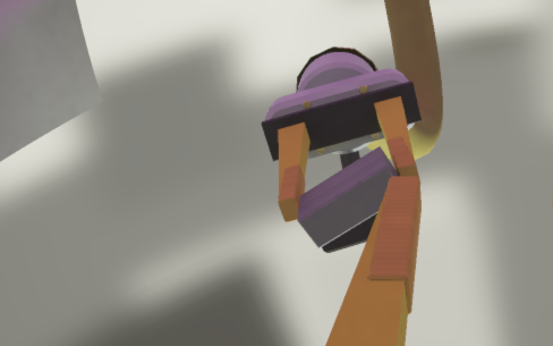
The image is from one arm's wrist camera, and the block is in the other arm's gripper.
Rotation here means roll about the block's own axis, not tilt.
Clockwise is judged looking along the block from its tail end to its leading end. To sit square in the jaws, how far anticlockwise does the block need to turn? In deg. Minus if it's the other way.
17
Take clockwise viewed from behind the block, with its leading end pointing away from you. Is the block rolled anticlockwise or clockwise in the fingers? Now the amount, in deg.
17 deg clockwise
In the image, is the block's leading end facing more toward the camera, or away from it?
toward
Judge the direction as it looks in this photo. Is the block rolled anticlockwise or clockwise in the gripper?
anticlockwise
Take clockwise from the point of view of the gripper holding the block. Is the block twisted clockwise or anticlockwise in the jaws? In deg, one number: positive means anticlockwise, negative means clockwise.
-17
